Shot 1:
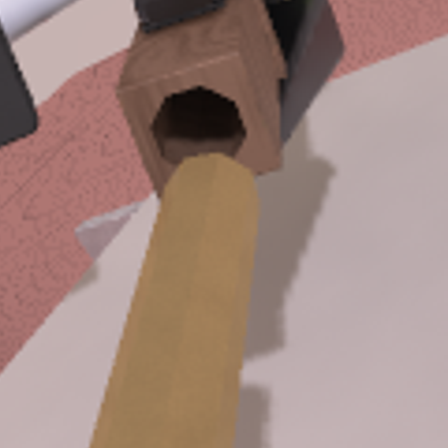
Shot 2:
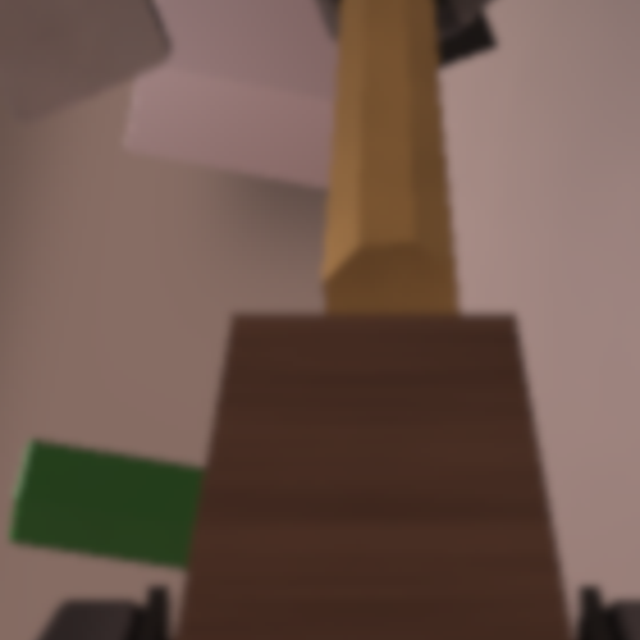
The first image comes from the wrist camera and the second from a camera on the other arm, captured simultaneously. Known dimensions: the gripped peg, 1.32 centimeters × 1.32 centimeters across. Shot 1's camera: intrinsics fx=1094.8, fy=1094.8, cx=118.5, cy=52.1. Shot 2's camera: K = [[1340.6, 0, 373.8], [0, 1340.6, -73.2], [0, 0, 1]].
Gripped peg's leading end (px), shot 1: (212, 194)
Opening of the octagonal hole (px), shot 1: (198, 130)
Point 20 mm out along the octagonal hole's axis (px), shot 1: (191, 181)
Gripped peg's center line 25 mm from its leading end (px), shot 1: (194, 284)
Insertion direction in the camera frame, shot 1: [0.12, -0.31, 0.94]
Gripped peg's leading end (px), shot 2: (392, 301)
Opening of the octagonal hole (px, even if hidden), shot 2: (374, 429)
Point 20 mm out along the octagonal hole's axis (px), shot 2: (374, 293)
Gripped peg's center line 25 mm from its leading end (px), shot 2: (390, 169)
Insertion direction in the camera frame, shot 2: [0.00, 0.29, -0.96]
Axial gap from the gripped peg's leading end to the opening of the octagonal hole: 23.1 mm
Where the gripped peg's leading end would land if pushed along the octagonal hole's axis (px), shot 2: (395, 459)
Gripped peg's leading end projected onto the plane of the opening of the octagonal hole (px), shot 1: (217, 135)
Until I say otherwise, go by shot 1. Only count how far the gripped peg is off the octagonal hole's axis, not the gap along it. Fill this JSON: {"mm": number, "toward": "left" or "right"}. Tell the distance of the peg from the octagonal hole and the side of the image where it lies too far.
{"mm": 3.3, "toward": "right"}
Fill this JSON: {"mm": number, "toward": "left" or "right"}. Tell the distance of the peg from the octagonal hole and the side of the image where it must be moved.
{"mm": 3.3, "toward": "left"}
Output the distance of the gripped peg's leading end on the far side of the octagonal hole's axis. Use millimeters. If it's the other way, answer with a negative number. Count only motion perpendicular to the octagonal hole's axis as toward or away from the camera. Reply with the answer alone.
0.3
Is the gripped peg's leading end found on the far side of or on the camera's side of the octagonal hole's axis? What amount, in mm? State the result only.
0.3 mm to the far side
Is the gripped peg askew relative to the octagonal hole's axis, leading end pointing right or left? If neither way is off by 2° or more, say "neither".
Right
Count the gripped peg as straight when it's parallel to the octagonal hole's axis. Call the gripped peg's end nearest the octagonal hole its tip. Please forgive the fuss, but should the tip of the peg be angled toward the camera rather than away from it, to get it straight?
No
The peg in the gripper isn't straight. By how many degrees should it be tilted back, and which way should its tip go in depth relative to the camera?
2°, tip away from the camera
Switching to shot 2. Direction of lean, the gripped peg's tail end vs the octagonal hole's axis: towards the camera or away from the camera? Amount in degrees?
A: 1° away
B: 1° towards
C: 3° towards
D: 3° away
C
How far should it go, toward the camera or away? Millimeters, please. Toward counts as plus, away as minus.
+2.9 mm
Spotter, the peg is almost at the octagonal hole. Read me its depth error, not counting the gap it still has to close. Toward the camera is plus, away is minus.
-2.9 mm
